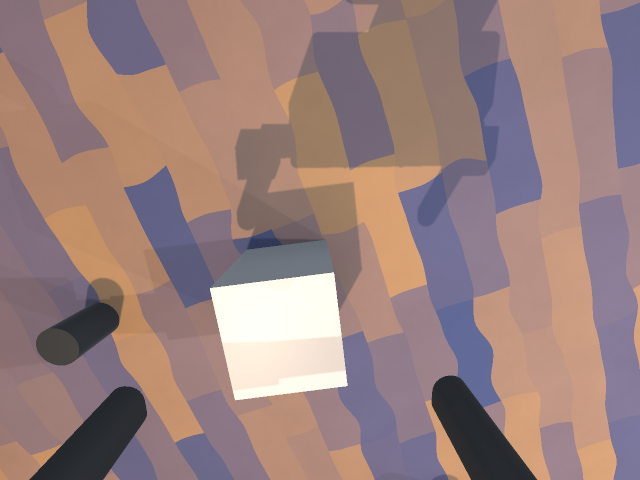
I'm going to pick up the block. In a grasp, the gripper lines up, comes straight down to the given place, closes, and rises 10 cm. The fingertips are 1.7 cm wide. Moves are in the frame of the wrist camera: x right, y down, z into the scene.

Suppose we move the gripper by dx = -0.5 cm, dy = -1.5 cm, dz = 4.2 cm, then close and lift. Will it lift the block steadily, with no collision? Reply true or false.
true

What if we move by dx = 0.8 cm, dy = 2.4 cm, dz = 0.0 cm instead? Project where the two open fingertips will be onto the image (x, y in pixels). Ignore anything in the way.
(169, 468) and (453, 456)

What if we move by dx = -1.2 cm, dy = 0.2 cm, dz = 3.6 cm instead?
(168, 365) and (379, 359)
